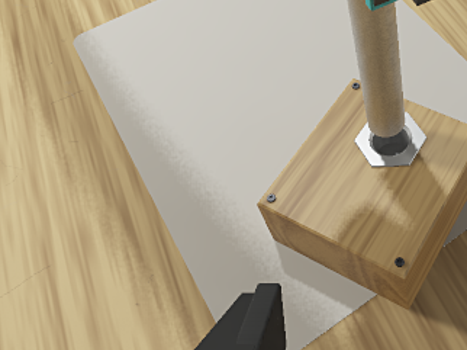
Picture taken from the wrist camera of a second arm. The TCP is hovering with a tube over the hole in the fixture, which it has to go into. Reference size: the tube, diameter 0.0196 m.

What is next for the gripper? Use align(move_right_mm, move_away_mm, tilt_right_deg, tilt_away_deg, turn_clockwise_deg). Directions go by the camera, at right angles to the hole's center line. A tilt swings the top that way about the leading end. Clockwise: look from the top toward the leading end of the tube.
align(1.1, -1.9, 0, 0, 0)
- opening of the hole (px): (390, 138)
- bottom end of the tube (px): (386, 121)
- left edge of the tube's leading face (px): (367, 123)
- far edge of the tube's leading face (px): (384, 106)
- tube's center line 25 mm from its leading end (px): (382, 91)
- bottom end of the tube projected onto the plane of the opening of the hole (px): (388, 135)
